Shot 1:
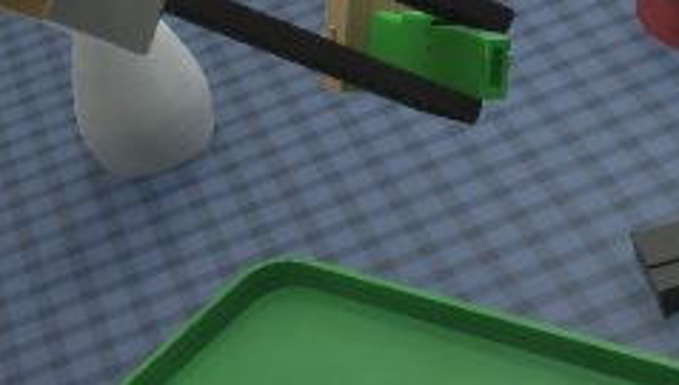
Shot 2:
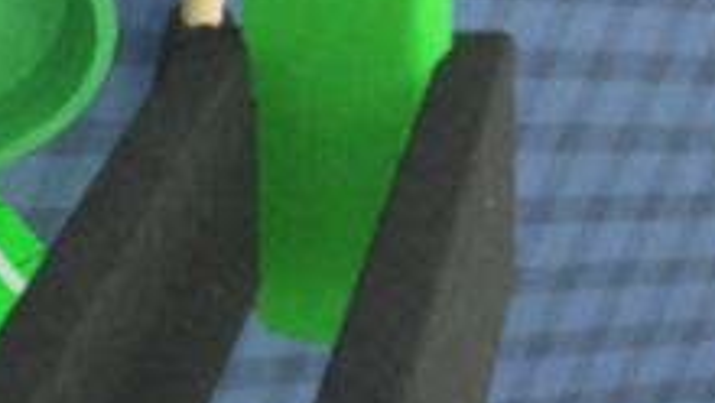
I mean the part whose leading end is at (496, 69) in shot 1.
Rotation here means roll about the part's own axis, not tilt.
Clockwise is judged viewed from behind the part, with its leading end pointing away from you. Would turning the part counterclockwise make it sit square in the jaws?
Yes
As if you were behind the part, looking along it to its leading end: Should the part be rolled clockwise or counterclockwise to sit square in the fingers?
Counterclockwise
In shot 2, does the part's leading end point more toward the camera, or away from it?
Away
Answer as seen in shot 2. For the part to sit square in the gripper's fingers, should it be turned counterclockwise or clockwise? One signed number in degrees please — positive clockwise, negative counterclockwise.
-18
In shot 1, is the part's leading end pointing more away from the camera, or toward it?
Toward
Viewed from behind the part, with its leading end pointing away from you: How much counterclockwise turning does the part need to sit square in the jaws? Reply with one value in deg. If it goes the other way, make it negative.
18
